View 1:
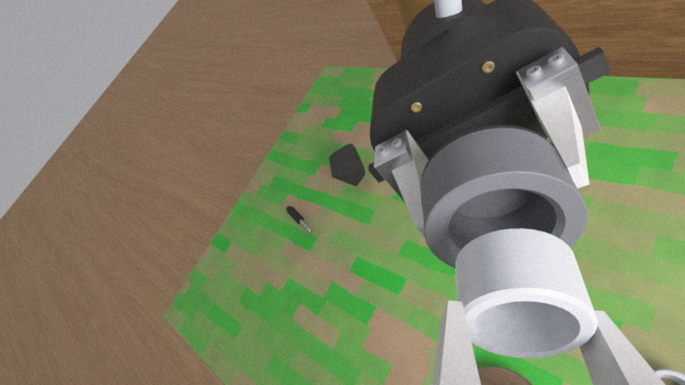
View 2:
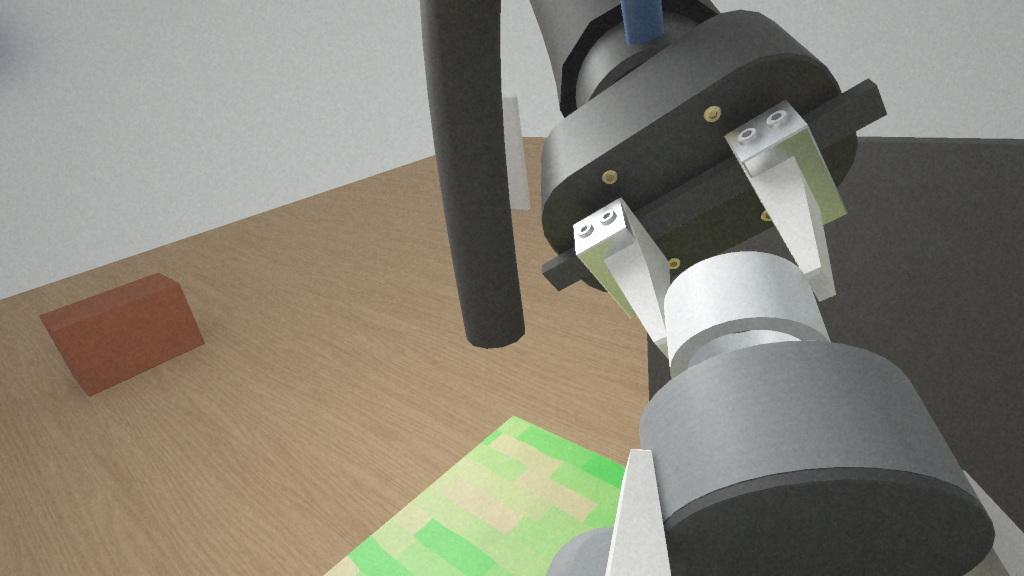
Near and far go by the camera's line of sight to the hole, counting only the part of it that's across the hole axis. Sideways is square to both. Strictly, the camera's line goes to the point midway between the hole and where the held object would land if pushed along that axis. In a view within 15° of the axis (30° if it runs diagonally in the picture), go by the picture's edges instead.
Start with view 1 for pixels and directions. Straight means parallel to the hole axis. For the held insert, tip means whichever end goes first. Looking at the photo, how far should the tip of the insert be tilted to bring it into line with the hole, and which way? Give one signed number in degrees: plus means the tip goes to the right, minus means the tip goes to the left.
-4°
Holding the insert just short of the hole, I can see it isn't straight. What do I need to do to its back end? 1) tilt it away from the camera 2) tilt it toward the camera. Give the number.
1
